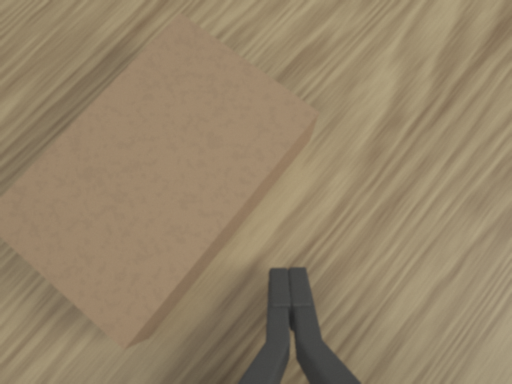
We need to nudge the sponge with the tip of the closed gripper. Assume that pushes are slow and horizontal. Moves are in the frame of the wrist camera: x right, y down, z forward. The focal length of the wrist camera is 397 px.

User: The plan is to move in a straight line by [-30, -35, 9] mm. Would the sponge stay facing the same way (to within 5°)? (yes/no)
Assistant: no
